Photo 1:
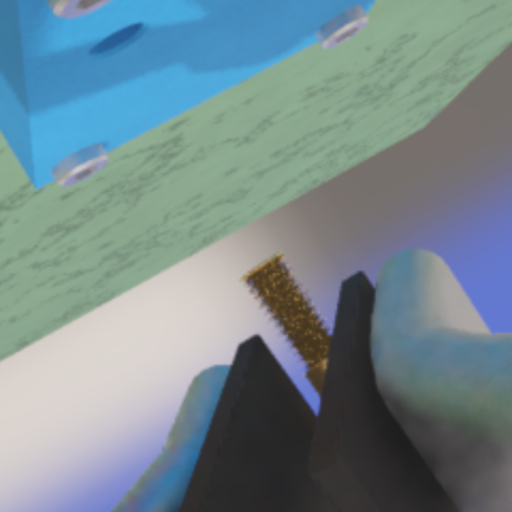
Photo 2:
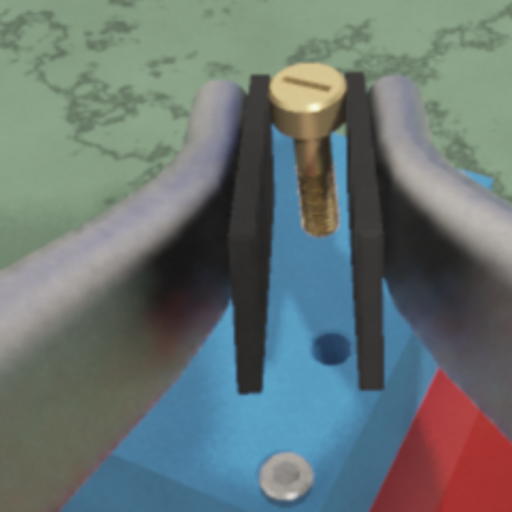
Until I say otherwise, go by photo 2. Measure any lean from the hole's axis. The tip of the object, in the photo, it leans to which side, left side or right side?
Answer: right

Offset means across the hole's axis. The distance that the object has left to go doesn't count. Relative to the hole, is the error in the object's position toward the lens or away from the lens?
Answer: Toward the lens

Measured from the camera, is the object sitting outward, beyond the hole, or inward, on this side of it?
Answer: Inward

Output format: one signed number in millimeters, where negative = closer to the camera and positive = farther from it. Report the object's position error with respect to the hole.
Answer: -1

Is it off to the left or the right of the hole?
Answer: left

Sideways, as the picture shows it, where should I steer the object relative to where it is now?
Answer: Further right

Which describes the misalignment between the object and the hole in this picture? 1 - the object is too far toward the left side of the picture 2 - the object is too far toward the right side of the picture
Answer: 1
